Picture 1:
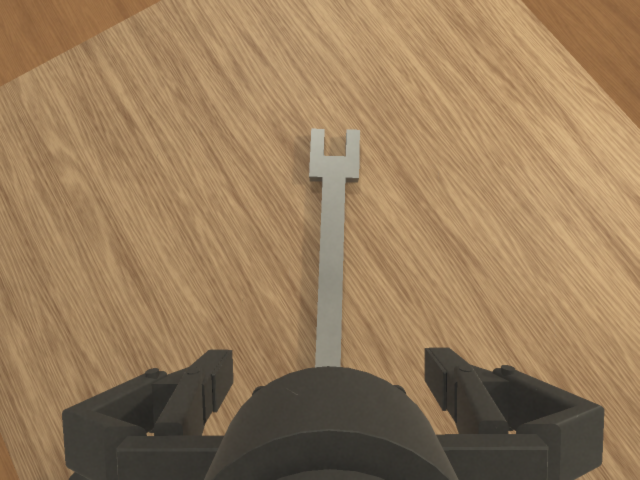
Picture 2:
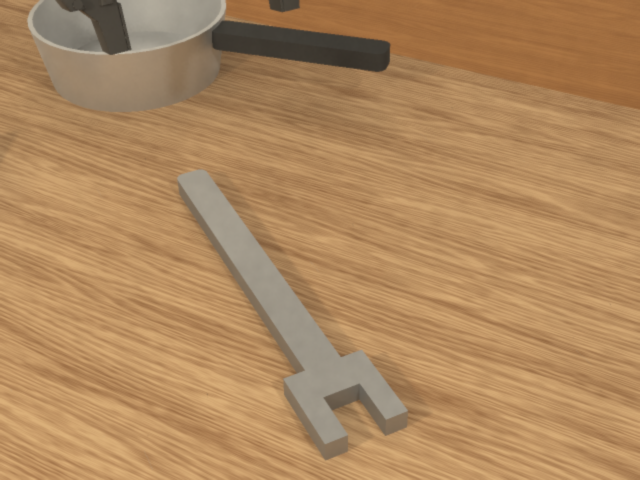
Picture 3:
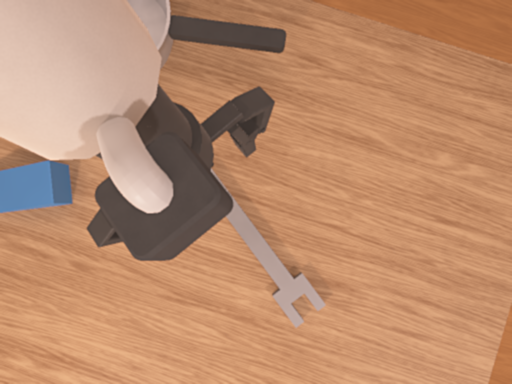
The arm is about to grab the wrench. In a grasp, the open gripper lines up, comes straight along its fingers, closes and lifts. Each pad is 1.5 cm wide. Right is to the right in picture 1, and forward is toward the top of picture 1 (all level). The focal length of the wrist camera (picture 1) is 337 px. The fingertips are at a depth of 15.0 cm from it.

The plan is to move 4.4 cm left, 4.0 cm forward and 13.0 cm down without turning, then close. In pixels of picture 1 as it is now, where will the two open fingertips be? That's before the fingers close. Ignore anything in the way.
(226, 289) and (326, 288)

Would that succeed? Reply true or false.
false
